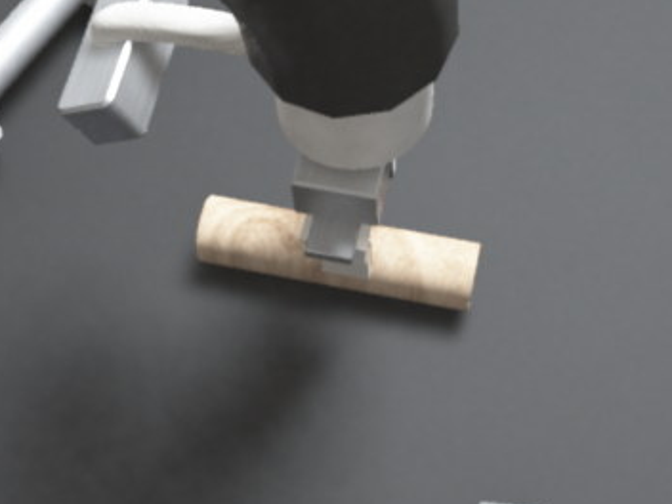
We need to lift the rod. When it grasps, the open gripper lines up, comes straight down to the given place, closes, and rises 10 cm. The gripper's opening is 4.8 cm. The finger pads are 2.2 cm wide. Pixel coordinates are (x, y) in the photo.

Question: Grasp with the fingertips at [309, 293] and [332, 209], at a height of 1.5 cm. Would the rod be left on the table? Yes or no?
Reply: No
